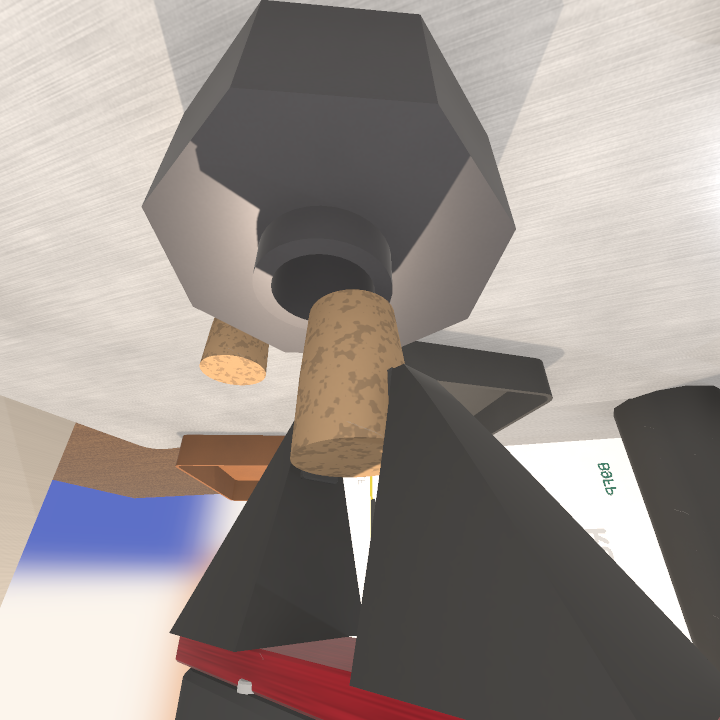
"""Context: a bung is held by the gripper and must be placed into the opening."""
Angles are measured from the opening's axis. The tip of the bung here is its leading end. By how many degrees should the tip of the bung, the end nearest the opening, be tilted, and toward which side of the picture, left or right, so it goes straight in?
2° to the right

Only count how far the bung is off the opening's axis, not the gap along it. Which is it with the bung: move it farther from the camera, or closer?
Move it closer to the camera, 6.0 mm.

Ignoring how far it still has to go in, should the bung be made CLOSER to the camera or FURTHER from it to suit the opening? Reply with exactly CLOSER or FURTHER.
CLOSER

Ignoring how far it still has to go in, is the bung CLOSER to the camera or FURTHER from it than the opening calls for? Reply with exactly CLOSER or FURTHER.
FURTHER

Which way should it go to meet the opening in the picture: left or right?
Left

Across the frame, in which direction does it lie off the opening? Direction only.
right

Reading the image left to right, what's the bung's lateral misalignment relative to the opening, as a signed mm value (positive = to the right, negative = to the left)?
+7.5 mm

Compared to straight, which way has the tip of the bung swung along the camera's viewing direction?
Away from the camera

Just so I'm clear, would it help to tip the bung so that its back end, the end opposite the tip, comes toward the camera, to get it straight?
No
